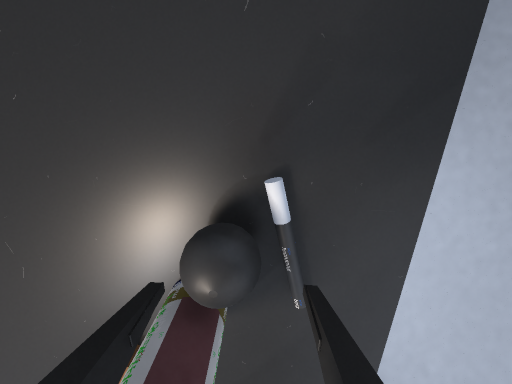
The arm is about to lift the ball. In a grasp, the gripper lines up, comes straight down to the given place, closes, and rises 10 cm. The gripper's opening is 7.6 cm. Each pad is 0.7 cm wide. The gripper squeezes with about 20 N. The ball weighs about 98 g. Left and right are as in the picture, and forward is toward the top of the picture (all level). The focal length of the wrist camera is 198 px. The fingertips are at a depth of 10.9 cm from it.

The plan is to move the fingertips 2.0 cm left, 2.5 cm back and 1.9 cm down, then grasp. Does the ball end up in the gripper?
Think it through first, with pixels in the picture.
Open fingertips: (152, 295) and (264, 297)
Their height above the table: 7.1 cm
Way in: clear.
Between the pads: nothing. They close 0.4 cm short of it.
Answer: No

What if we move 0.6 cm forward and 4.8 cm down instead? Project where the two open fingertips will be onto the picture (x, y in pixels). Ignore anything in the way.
(191, 233) and (290, 234)

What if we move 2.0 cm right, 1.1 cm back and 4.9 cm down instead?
(219, 252) and (314, 253)
